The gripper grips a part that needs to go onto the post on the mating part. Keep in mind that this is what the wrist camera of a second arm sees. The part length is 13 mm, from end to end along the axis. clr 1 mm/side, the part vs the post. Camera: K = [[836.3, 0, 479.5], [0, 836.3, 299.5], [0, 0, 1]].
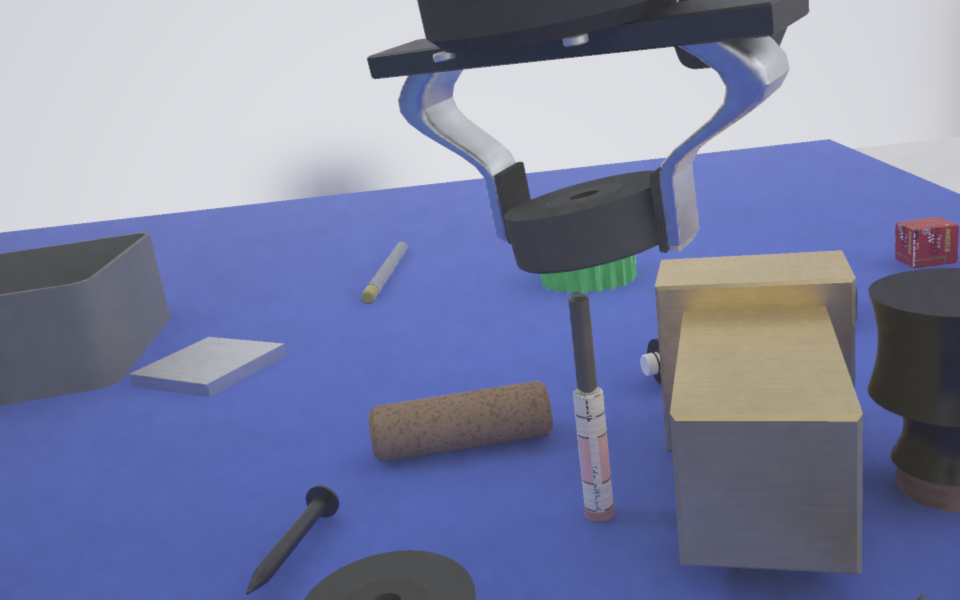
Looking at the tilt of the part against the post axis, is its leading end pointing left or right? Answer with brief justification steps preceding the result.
Leading end at (597,246)
10 mm back along its center line: (587,208)
If it were straight, that would be at (593,207)
The difference has a component of 6.2 px left
At about 4.11 px/mm, that's 6.2 / 4.11 = 1.5 mm
Its back end leans asin(1.5 / 10) = 9° that way, so its leading end points right
=> Right
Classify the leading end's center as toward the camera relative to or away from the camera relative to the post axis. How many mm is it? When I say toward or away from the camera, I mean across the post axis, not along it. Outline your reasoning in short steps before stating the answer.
Leading end at (597,246), post at (578,295)
Gap along the axis ≈ 13.4 mm
Pushed straight on, it lands at (601,297)
Its miss has a component of 4.7 px toward the camera
Scale that way ≈ 1.18 px/mm
Offset = 4.7 / 1.18 = 4.0 mm
=> Toward, 4.0 mm
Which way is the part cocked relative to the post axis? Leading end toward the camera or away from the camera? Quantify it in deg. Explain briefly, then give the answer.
If it were straight, the part would be seen about 76° from end-on
It's seen about 77° from end-on
Its back end leans 77 - 76 = 1° away from the camera, so its leading end points toward the camera
=> Toward, 1 degree
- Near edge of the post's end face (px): (578,296)
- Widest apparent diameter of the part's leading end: 165 px
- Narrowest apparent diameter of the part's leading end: 36 px
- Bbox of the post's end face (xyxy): [571, 293, 584, 297]
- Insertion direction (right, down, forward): [0.13, 0.95, 0.29]
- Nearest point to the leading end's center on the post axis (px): (573,245)
